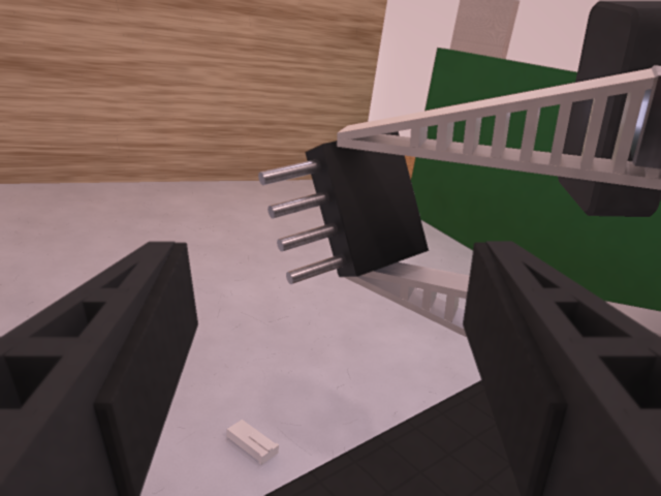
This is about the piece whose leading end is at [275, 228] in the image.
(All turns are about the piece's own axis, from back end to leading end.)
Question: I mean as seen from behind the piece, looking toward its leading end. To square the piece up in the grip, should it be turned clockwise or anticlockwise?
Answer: Anticlockwise
